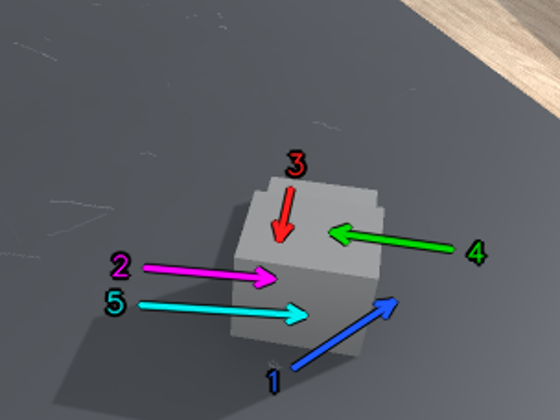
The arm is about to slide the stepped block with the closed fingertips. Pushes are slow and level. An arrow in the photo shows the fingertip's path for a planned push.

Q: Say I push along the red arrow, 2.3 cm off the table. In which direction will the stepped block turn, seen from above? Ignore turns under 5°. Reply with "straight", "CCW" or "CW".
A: CCW

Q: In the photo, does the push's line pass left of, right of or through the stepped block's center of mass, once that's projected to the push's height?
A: Left of it

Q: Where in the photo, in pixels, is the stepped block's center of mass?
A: (309, 258)

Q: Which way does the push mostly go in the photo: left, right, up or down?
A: down
